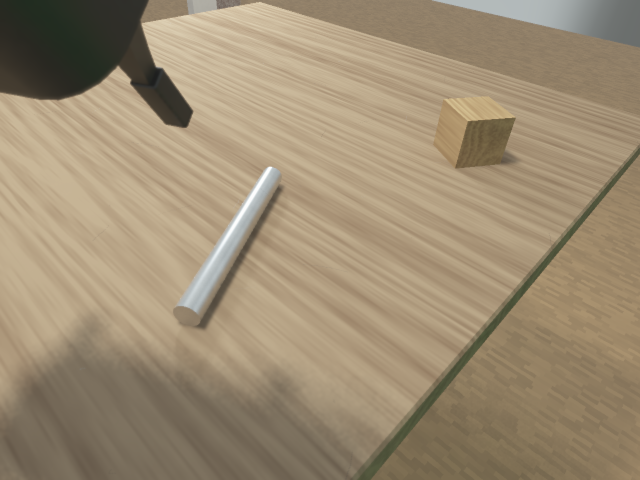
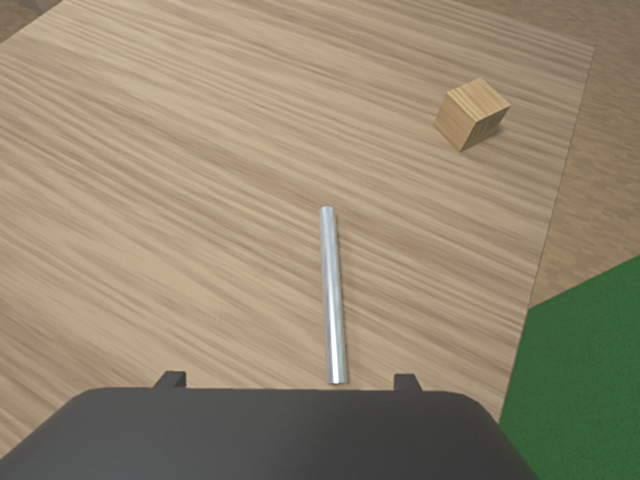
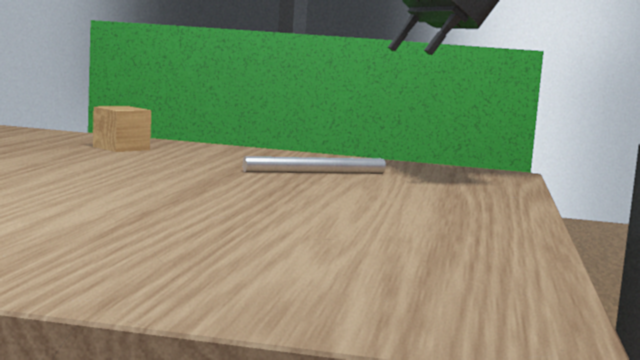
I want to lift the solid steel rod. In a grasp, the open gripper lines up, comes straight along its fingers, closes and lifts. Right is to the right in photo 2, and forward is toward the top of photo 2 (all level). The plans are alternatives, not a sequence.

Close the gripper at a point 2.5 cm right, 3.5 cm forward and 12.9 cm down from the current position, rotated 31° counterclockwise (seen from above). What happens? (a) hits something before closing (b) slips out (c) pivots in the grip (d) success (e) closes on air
c

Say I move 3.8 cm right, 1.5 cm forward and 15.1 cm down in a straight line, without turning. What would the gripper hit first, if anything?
The table

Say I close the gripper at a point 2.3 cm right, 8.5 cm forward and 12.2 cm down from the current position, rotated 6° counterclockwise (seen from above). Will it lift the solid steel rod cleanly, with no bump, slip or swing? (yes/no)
no

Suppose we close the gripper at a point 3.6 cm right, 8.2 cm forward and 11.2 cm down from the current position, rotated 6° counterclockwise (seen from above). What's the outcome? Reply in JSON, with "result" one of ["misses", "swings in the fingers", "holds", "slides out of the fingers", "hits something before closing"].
{"result": "misses"}

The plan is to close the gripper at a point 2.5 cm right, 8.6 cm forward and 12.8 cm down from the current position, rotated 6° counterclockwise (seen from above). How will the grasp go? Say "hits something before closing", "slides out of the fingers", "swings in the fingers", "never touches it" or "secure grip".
secure grip
